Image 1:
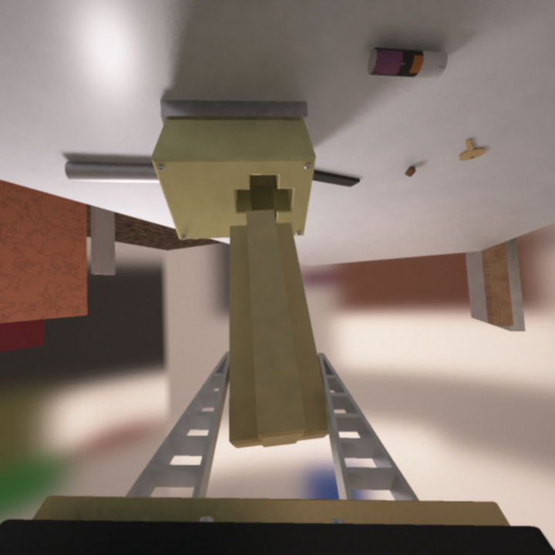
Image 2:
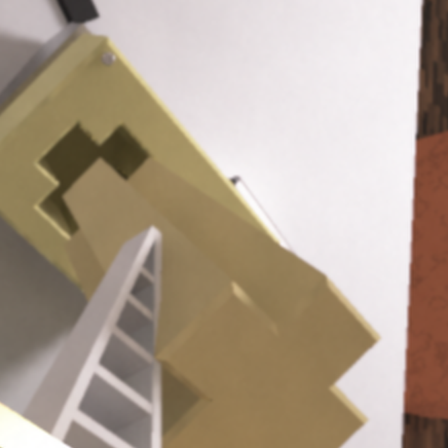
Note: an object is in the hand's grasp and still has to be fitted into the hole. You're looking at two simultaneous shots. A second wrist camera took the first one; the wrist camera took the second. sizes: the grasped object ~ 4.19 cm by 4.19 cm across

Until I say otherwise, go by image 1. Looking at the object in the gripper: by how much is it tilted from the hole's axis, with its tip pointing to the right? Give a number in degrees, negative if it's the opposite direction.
-1.1
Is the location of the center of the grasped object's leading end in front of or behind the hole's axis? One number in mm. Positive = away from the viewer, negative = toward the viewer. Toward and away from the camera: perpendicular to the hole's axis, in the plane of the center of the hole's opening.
-0.8
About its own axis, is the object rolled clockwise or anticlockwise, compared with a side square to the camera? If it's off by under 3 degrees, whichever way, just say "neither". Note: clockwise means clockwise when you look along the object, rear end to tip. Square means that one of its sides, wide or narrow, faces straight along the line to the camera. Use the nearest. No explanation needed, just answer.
neither
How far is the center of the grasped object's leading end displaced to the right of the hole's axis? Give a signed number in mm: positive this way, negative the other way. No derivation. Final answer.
-4.2
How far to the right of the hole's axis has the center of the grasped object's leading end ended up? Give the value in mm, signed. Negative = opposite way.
-4.2
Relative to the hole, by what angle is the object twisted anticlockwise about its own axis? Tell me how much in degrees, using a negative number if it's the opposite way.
1.4
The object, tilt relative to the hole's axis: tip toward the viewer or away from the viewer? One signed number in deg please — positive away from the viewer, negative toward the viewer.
-0.8
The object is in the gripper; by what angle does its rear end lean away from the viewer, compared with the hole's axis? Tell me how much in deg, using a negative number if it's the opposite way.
0.8
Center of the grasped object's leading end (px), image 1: [261, 232]
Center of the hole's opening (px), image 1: [264, 201]
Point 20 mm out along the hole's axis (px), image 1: [265, 217]
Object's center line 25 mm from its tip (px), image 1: [263, 259]
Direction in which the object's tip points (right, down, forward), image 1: [-0.10, -0.80, 0.59]
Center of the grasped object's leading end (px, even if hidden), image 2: [123, 218]
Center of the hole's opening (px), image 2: [98, 185]
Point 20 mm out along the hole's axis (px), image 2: [107, 197]
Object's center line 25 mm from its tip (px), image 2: [140, 237]
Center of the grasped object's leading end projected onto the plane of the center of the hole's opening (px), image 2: [104, 193]
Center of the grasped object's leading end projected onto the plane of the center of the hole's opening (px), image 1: [258, 200]
